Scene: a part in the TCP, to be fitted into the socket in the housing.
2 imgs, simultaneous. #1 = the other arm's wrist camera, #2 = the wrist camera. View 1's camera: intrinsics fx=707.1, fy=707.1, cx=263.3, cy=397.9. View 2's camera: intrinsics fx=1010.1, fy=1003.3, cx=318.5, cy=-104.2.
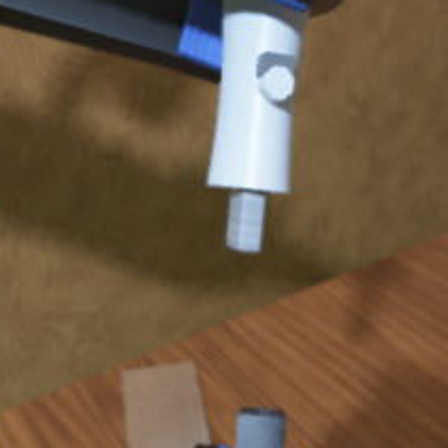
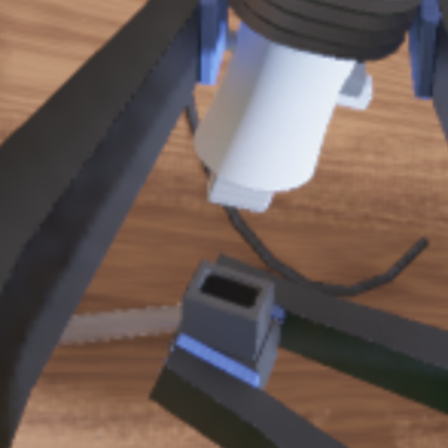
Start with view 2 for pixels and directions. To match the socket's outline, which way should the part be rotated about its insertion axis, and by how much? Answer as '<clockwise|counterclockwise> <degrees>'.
clockwise 18
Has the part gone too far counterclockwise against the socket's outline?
Yes
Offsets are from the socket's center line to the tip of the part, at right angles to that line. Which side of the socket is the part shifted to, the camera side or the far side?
The camera side, 6 mm.
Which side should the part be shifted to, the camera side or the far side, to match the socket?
The far side, 6 mm.
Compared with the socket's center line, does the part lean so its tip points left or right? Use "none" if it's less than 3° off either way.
Left
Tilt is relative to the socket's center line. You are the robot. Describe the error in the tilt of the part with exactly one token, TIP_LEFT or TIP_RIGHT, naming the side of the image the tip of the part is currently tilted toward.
TIP_LEFT
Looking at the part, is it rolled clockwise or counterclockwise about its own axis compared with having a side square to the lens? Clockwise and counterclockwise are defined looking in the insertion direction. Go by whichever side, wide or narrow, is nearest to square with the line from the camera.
Counterclockwise
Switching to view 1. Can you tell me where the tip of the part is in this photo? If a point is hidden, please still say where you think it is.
[242, 248]
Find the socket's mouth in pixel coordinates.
[262, 410]
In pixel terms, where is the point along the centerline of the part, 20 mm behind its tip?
[254, 131]
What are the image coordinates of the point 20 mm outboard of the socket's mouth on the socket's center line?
[269, 302]
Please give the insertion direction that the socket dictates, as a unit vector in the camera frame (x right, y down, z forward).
[-0.06, 1.00, 0.06]
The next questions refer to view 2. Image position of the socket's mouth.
[229, 288]
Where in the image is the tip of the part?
[236, 196]
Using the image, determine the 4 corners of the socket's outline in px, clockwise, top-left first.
[208, 270], [259, 287], [251, 307], [198, 289]
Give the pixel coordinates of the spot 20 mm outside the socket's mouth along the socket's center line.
[235, 209]
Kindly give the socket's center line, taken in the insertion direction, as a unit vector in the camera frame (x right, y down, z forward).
[-0.10, 0.85, 0.52]
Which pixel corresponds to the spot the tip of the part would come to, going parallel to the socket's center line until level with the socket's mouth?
[227, 316]
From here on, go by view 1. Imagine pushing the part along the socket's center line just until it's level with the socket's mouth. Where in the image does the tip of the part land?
[233, 409]
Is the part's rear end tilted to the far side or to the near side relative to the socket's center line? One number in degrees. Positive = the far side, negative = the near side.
-12
